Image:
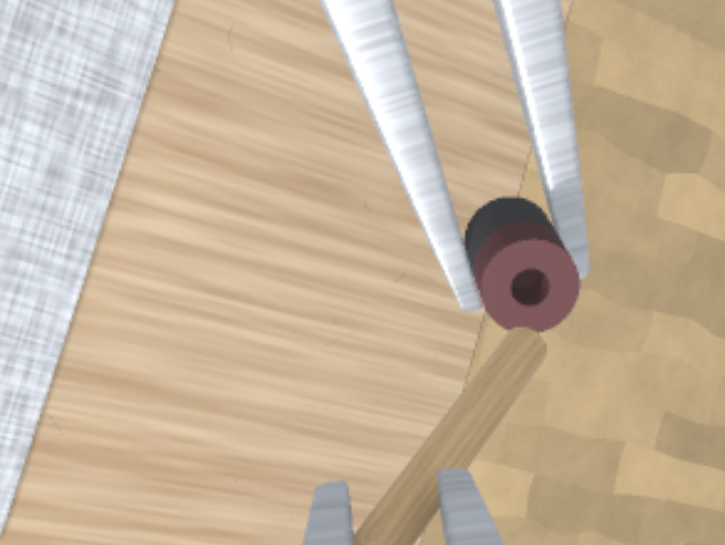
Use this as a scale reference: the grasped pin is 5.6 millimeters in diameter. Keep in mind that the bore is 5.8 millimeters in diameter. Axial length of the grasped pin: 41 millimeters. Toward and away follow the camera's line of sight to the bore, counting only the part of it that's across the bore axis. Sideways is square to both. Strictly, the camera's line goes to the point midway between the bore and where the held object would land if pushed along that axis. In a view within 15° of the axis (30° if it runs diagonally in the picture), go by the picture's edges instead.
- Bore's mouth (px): (530, 287)
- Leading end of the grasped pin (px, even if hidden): (528, 342)
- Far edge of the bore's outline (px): (537, 304)
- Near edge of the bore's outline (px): (523, 270)
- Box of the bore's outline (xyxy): [510, 268, 549, 306]
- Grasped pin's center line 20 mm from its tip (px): (457, 439)
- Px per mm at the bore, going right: 6.9
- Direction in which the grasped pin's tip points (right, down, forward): [0.47, -0.56, 0.68]
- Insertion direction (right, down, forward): [-0.04, -0.39, 0.92]
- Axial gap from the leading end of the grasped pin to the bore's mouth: 30.7 mm
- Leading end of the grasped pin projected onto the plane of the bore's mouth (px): (497, 265)
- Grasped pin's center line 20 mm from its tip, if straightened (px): (555, 410)

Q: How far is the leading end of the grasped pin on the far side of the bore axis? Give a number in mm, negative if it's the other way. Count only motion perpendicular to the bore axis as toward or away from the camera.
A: -5.2

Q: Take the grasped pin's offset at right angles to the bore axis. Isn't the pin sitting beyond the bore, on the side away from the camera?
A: No

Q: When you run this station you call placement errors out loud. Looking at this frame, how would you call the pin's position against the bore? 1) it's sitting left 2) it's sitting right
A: 1

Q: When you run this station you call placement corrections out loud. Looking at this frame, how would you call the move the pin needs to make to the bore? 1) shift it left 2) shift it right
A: 2

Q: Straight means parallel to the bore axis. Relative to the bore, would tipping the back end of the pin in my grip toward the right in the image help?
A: Yes

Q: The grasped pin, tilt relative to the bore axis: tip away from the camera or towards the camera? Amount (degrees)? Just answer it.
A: 1° towards
